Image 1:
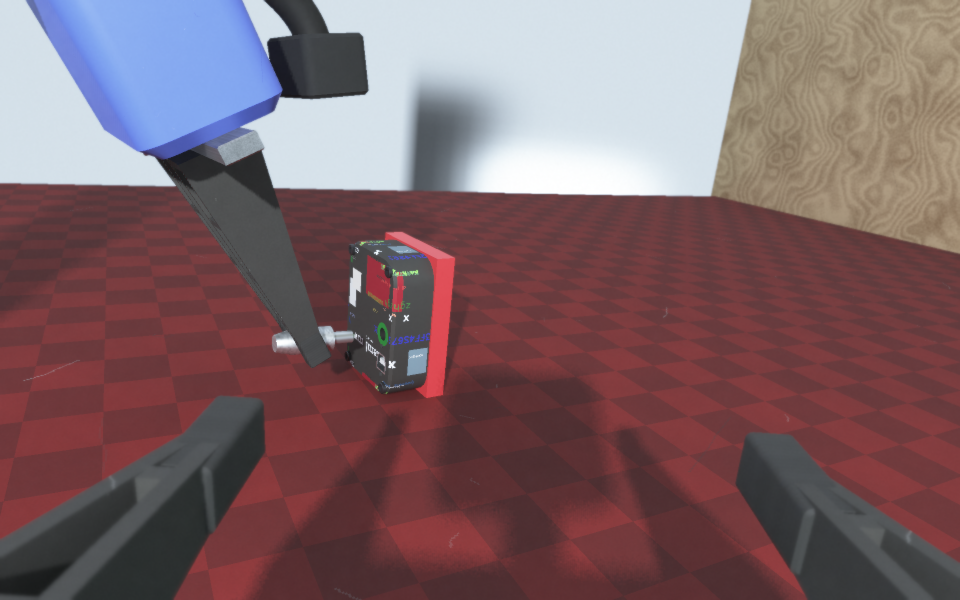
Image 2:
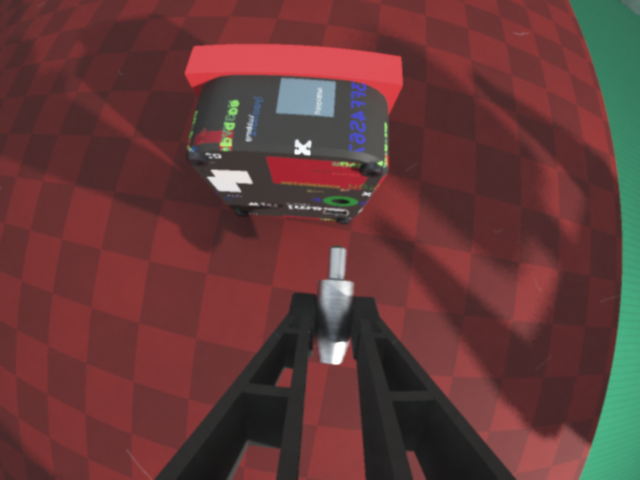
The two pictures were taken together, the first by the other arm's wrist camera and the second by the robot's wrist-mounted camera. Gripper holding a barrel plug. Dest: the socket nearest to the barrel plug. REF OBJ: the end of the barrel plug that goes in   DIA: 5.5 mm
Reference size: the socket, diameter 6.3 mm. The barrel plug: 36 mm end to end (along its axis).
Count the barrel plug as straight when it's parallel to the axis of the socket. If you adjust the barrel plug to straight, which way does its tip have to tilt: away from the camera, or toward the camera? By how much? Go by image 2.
Toward the camera, 2 degrees
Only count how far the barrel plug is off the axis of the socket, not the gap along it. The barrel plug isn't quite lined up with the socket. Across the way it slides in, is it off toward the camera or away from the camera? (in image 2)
toward
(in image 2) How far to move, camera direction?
1 mm away from the camera.
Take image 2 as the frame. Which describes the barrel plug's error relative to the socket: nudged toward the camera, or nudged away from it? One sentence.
It's nudged toward the camera.
